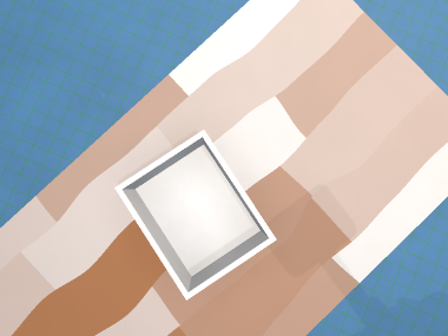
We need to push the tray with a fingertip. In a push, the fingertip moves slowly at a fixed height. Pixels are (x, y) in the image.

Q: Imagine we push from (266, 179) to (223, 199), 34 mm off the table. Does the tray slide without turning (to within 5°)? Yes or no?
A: Yes
